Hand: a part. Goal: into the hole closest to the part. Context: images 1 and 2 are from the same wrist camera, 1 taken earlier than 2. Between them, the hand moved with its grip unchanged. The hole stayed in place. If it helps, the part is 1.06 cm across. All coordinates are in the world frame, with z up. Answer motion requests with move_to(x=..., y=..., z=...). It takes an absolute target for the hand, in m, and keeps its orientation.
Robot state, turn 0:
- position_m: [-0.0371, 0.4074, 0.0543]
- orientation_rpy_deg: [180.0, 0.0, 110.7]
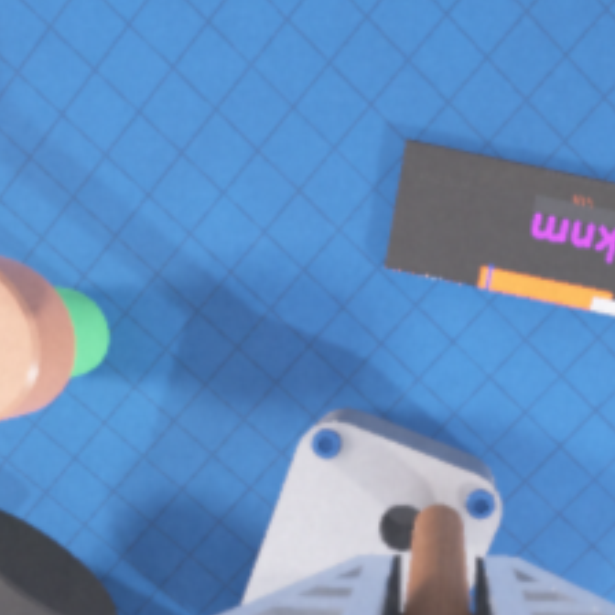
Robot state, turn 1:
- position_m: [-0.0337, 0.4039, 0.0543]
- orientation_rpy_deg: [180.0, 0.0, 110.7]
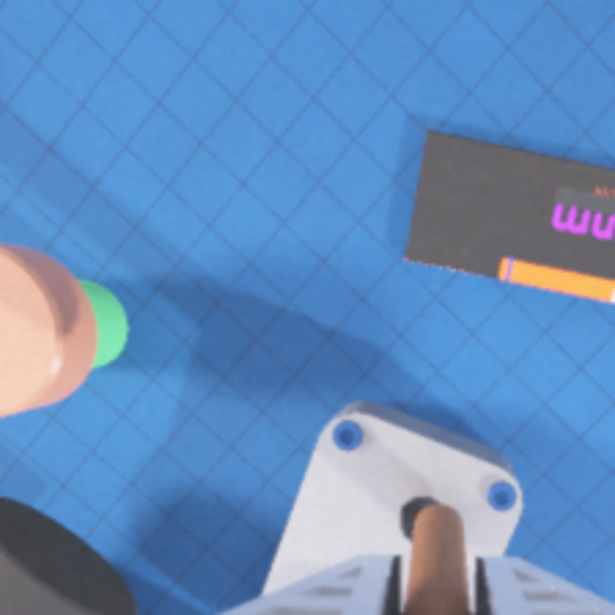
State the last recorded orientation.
[180.0, 0.0, 110.7]

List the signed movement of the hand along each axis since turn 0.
[0.0034, -0.0035, 0.0000]

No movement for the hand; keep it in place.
move_to(x=-0.0337, y=0.4039, z=0.0543)
